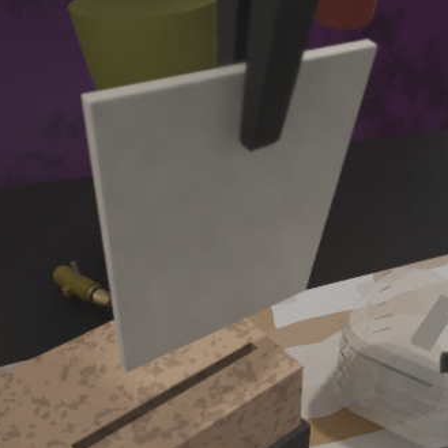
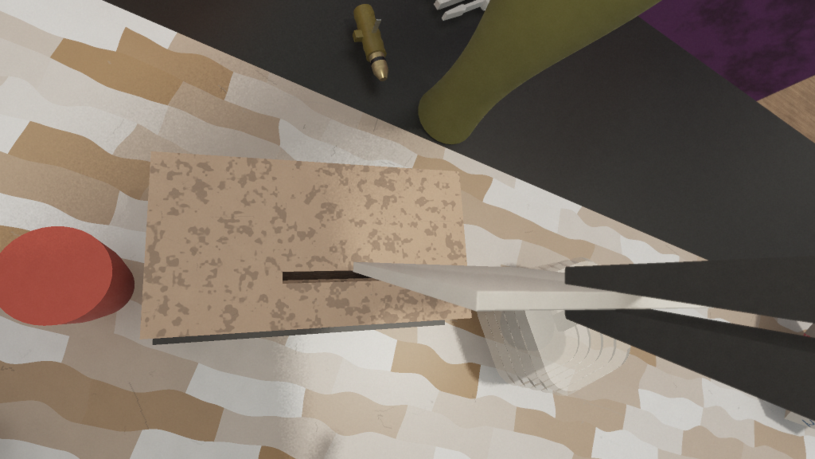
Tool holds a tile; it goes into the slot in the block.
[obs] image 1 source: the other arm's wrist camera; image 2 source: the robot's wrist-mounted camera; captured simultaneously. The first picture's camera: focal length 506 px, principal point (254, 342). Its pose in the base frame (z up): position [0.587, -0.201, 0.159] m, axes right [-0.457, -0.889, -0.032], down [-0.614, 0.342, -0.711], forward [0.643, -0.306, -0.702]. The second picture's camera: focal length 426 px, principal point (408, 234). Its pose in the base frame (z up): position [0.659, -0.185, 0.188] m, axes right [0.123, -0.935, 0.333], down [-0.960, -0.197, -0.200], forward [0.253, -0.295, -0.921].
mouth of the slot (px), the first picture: (172, 392)
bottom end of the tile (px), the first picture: (221, 325)
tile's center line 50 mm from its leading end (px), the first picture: (239, 165)
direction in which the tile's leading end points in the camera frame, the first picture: [-0.12, 0.61, 0.79]
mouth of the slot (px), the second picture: (374, 275)
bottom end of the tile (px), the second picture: (442, 269)
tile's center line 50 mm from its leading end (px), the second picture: (550, 287)
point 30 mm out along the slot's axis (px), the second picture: (402, 263)
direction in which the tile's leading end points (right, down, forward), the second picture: [-0.38, 0.00, 0.93]
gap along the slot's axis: 15.1 mm
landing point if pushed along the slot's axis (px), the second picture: (425, 274)
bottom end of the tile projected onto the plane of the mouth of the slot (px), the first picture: (225, 362)
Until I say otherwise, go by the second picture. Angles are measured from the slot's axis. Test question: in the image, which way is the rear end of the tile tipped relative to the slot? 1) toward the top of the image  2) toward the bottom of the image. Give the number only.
2
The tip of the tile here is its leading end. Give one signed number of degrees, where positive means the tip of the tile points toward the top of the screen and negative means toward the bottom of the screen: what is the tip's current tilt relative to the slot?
12
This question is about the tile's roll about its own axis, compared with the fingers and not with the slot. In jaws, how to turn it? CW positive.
-3°
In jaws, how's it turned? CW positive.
+3°
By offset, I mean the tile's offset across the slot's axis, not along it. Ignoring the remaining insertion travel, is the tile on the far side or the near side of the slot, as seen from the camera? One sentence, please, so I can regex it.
It is on the far side.
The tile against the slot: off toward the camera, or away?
away
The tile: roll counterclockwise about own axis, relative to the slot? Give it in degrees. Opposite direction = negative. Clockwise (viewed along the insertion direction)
-2
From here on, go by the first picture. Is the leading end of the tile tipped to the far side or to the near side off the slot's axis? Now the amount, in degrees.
far side, 9°
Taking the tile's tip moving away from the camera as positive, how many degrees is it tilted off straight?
9°
